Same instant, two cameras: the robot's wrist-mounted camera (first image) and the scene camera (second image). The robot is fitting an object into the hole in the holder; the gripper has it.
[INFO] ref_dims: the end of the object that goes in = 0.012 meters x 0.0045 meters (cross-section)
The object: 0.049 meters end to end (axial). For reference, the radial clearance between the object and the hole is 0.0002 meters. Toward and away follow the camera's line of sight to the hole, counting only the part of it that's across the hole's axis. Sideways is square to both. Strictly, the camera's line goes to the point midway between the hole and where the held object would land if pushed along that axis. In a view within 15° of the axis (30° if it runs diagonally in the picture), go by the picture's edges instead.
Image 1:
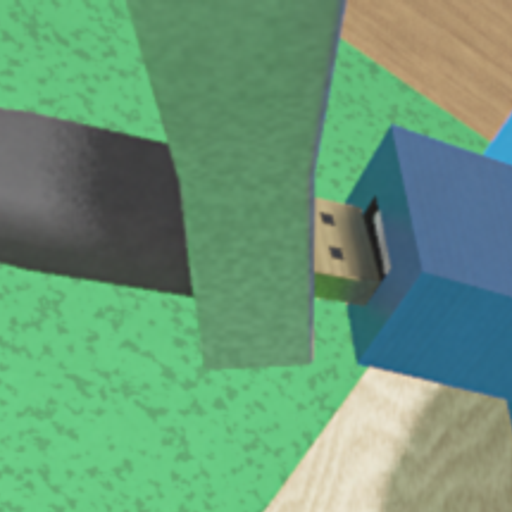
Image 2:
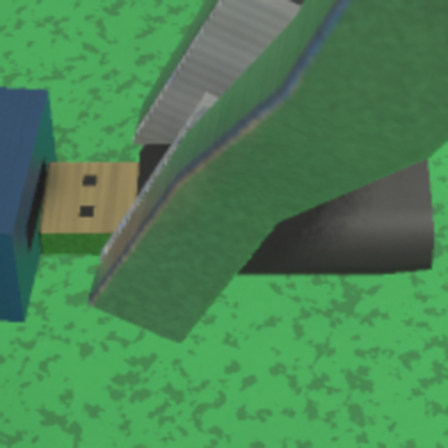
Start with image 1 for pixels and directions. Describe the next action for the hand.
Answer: Swing the object's tail end 4° up in the image and 4° farther from the camera, pivoting on its tip. Shift the object 1.6 mm up in the image. Then push it straight in.
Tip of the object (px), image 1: (363, 257)
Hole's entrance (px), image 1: (373, 245)
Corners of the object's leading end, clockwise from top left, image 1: (362, 206), (382, 282), (365, 307), (345, 232)
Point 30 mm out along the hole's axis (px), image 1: (142, 178)
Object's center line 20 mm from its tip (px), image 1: (216, 228)
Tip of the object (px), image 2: (44, 208)
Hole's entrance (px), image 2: (36, 204)
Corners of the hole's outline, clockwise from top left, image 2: (44, 154), (47, 180), (29, 255), (25, 229)
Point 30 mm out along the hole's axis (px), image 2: (274, 220)
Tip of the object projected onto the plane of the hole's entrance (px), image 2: (38, 208)
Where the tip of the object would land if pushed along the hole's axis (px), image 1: (368, 258)
